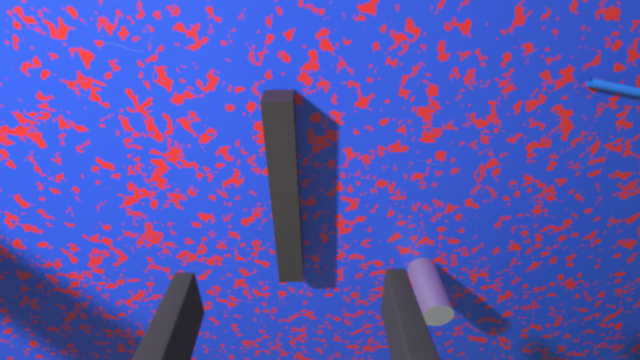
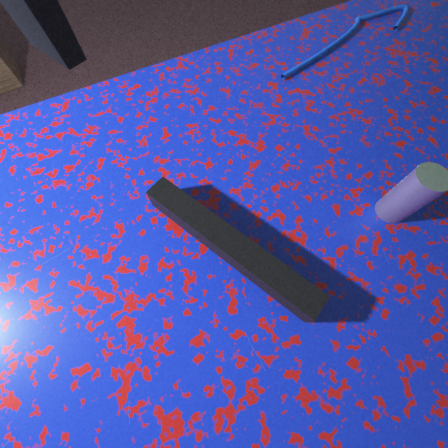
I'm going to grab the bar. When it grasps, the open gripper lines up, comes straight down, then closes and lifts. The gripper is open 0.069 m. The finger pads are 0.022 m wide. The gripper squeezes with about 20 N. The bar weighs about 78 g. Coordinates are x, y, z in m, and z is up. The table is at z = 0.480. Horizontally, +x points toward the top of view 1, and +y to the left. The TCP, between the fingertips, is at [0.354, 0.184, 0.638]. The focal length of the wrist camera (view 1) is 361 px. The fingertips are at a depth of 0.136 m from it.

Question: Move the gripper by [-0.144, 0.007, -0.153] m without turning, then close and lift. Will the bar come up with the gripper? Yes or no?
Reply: Yes

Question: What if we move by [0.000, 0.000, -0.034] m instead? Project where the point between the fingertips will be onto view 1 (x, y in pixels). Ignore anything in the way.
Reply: [295, 232]

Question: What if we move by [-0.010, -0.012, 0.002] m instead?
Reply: [324, 312]

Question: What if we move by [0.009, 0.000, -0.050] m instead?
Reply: [295, 196]

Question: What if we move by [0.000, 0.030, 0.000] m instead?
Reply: [211, 293]

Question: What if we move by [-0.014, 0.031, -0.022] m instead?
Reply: [225, 276]

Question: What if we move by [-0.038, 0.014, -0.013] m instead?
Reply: [265, 326]

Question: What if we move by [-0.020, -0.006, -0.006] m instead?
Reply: [309, 312]
